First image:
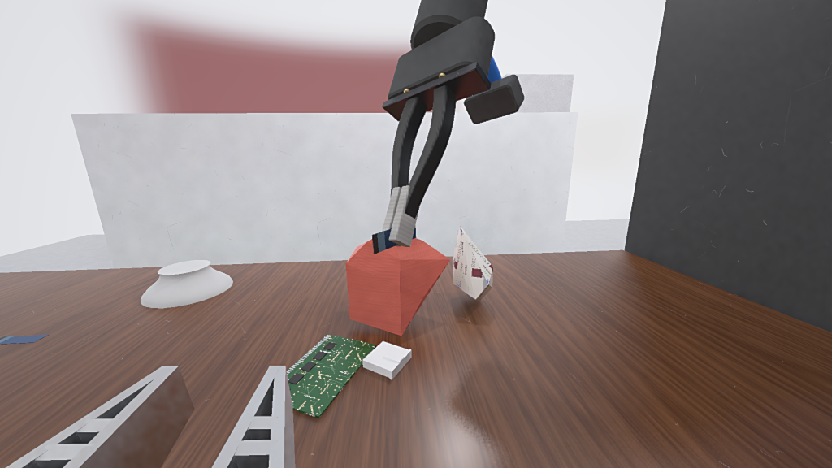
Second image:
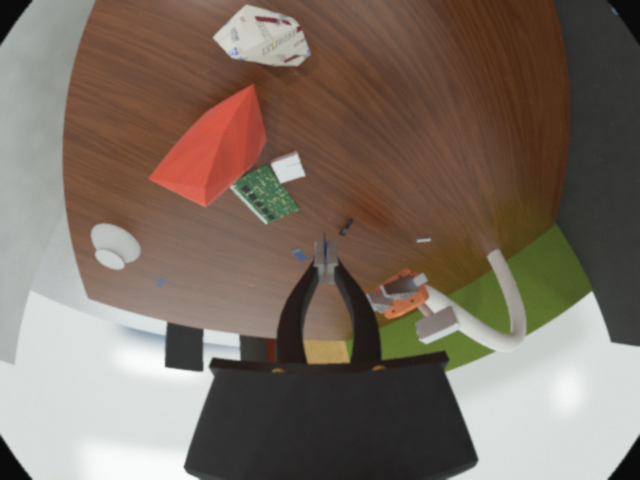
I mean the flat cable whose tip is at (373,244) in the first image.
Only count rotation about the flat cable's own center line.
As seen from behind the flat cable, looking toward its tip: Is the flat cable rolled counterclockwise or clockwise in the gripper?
Counterclockwise

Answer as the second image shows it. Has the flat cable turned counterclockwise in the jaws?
Yes
